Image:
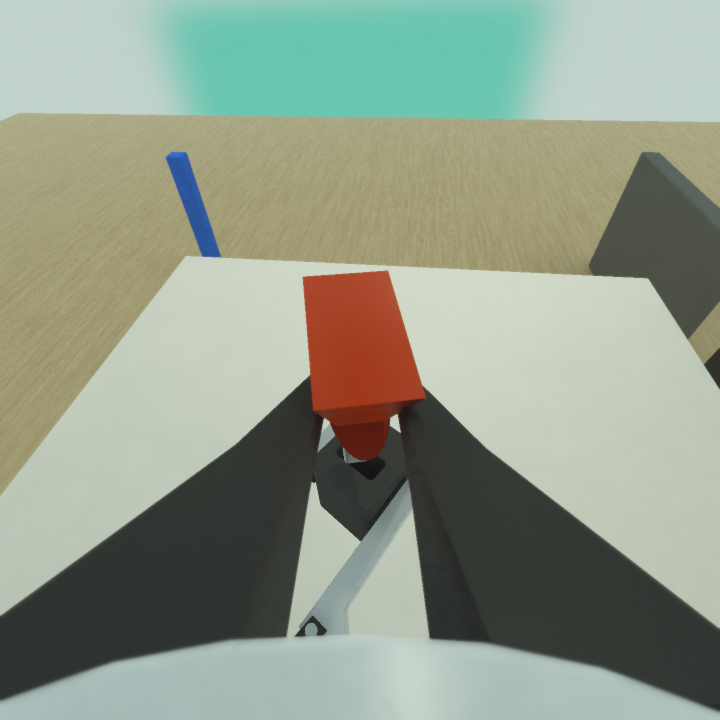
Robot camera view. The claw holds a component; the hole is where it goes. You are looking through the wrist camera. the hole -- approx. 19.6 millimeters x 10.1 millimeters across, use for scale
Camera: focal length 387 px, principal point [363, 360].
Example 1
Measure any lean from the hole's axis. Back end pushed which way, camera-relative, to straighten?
Away from the camera.
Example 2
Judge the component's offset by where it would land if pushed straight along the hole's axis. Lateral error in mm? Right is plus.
-3 mm
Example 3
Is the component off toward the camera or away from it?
away
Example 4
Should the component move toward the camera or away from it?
toward
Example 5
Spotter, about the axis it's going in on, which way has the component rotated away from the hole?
Clockwise
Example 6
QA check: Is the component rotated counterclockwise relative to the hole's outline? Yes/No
No
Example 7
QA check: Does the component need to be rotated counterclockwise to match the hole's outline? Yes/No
Yes
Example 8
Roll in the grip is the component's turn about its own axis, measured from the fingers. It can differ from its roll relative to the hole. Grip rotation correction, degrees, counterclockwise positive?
-9°
